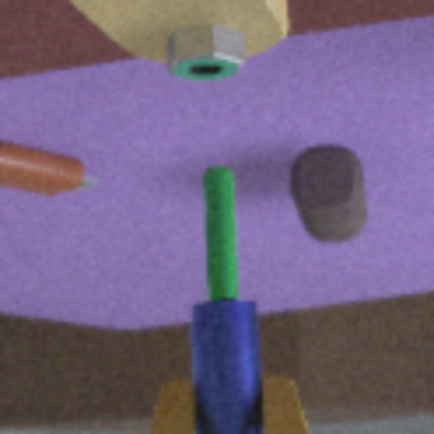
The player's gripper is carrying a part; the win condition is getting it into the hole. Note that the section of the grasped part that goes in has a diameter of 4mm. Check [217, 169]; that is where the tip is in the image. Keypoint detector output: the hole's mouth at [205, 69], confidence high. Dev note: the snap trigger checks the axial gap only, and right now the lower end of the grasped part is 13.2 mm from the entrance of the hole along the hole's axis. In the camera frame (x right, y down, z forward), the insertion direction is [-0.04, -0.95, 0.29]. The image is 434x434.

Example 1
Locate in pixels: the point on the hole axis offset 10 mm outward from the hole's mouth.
[208, 141]
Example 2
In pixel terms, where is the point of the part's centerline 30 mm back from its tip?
[227, 398]
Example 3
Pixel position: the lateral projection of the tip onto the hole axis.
[209, 165]
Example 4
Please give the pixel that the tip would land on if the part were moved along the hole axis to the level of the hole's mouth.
[213, 74]
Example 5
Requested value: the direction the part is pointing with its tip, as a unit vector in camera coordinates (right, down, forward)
[-0.04, -0.95, 0.29]
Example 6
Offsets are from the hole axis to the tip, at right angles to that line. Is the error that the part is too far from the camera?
Yes
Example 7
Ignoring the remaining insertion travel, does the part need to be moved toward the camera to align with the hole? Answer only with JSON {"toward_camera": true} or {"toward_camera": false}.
{"toward_camera": true}
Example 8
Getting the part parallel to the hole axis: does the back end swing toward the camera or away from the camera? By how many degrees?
0°
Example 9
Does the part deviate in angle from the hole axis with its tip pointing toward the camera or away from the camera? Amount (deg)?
0°
